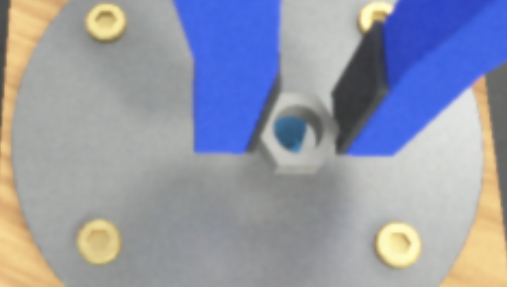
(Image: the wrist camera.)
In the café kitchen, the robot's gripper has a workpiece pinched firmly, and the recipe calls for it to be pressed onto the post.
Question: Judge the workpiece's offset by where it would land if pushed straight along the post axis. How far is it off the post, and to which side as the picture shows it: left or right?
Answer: 1 mm to the right

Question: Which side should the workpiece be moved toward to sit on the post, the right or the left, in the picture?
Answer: left

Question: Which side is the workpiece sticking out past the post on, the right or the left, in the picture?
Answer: right

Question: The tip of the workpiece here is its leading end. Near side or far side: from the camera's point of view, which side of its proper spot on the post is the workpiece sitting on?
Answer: Near side

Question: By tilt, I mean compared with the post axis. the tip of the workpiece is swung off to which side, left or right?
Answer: left
